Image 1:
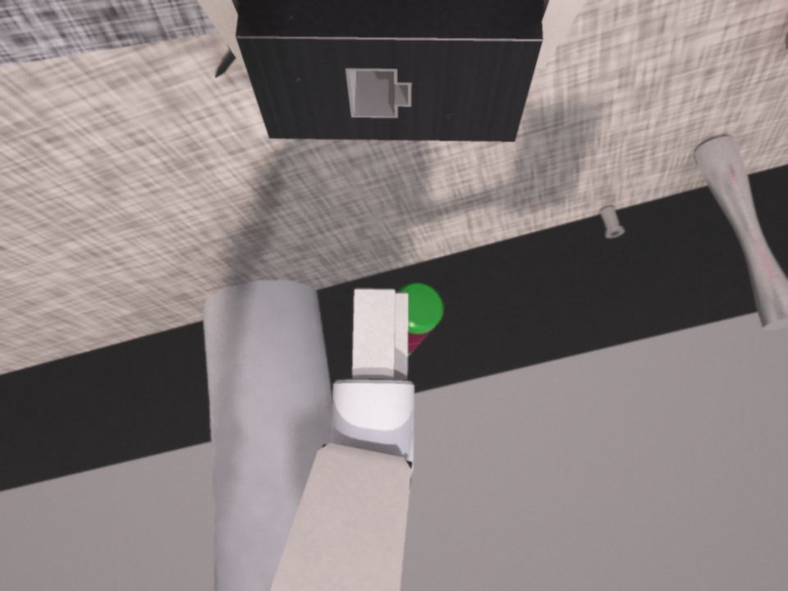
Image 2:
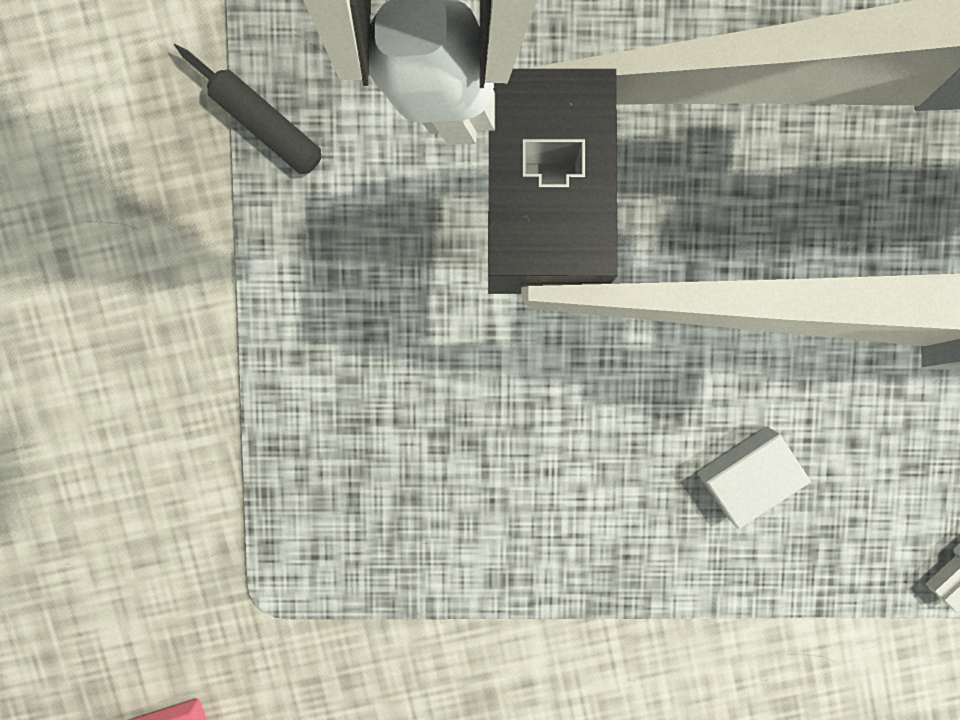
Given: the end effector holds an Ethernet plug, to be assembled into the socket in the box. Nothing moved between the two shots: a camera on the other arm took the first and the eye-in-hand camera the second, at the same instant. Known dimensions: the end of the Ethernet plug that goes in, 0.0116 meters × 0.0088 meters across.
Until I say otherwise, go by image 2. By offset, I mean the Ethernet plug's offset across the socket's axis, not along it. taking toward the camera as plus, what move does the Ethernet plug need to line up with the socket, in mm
-2.0 mm

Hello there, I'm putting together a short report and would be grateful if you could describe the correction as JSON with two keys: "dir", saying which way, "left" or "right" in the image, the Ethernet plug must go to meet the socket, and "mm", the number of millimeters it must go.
{"dir": "right", "mm": 18.1}

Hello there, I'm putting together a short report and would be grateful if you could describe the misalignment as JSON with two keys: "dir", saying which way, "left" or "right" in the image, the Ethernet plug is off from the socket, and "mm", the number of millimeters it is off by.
{"dir": "left", "mm": 18.1}

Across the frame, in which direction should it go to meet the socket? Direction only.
right

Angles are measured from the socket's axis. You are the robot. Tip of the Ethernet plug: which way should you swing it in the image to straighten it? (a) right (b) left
b

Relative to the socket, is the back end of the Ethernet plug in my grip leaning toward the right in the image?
No

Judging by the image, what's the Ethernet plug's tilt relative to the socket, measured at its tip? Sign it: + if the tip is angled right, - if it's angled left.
10°
